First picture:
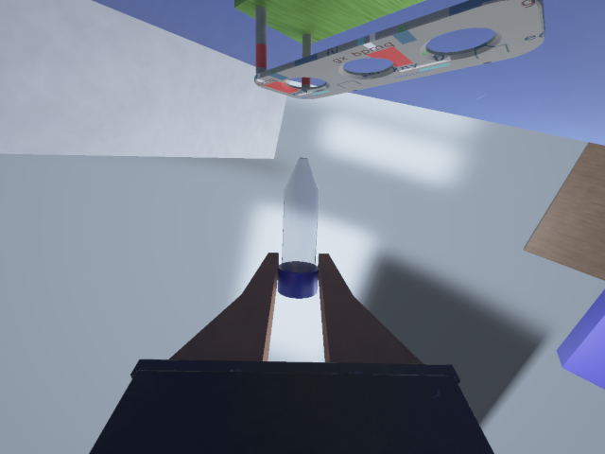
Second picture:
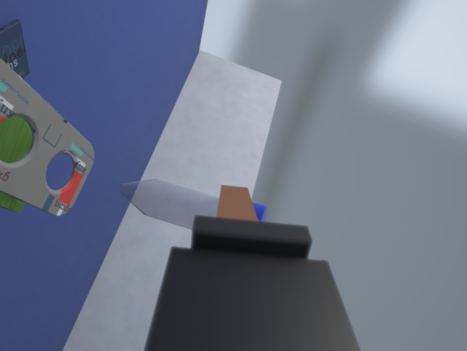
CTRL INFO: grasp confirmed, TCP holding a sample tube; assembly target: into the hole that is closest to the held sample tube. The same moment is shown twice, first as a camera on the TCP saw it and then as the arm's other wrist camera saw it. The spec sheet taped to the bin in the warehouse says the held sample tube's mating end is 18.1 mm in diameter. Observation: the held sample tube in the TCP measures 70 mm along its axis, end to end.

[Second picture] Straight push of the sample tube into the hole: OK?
Yes. It's lined up and straight, so push it straight in.
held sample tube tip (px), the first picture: (303, 158)
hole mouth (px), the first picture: (305, 85)
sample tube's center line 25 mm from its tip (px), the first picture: (301, 207)
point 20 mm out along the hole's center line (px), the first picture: (304, 129)
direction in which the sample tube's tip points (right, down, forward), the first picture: [0.04, -0.98, -0.17]
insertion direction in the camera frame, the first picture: [0.02, -0.98, -0.19]
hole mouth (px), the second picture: (62, 172)
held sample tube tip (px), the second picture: (121, 188)
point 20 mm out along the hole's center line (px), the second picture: (97, 181)
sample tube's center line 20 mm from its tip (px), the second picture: (158, 199)
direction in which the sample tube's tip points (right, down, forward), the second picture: [-0.95, -0.25, 0.21]
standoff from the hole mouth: 34 mm
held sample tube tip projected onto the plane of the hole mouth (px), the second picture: (62, 172)
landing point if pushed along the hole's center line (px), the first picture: (304, 85)
